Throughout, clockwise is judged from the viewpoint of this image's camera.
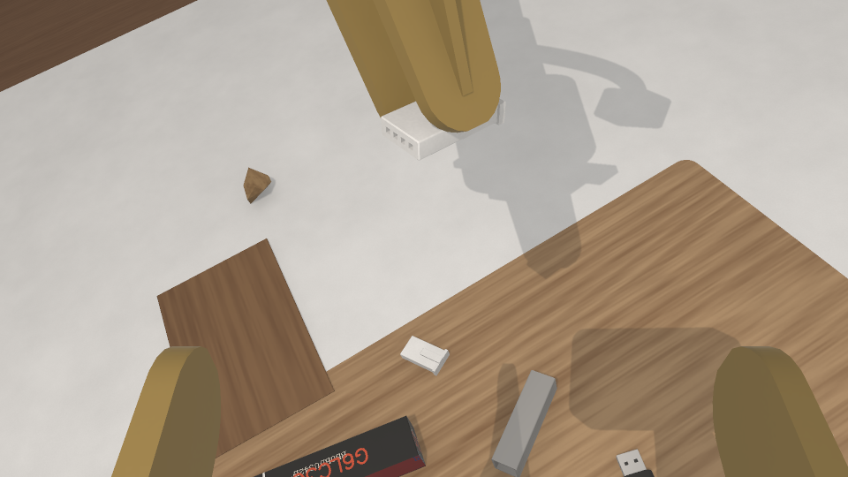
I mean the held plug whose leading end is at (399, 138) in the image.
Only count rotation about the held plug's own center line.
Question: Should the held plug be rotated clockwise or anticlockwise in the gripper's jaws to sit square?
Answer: Anticlockwise
